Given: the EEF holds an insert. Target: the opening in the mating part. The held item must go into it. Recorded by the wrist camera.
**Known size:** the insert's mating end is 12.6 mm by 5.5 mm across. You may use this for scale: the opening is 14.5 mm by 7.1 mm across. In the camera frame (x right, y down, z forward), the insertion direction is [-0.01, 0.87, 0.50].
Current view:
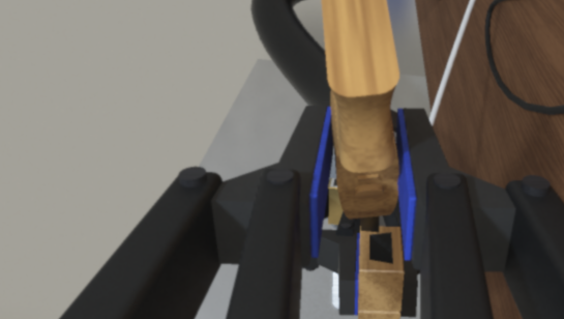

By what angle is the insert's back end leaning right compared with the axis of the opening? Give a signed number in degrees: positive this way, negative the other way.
-2

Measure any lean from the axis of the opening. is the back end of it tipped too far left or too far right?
left

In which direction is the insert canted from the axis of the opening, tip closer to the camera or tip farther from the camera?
Farther

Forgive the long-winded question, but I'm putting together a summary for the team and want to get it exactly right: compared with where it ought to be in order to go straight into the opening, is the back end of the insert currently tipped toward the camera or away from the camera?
Toward

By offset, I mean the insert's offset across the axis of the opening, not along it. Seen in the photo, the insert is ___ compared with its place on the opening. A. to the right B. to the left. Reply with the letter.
B

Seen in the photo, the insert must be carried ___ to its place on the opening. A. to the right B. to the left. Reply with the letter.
A

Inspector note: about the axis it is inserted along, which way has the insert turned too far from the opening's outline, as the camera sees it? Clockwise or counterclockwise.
counterclockwise

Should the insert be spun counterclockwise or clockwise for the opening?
Clockwise
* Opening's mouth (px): (380, 247)
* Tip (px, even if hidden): (368, 214)
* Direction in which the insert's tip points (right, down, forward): [0.04, 0.52, 0.86]
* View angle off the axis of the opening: 48°
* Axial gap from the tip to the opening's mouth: 12.7 mm
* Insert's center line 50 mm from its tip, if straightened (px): (372, 63)
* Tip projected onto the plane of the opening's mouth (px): (367, 246)
